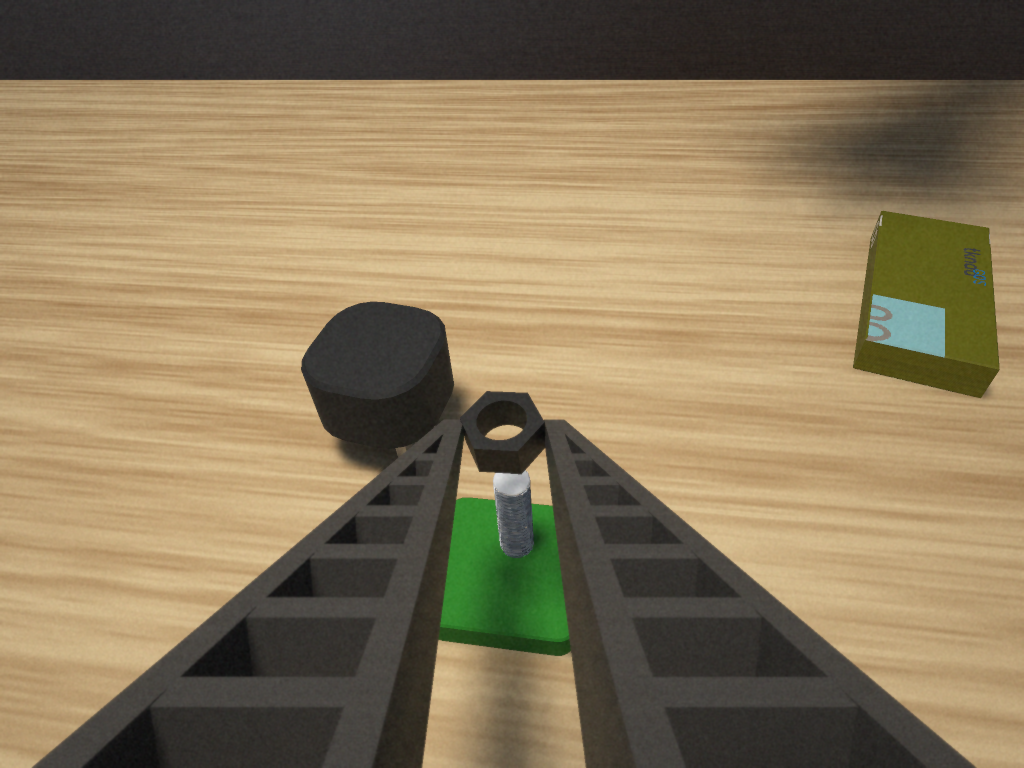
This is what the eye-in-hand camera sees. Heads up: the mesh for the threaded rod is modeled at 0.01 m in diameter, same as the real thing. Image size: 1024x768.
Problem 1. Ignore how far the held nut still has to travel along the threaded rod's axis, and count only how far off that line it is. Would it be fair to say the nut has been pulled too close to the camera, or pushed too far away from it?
pulled
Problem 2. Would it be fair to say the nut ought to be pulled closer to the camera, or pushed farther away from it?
pushed
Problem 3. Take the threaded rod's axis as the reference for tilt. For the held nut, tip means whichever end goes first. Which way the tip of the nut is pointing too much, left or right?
It points too much to the right.
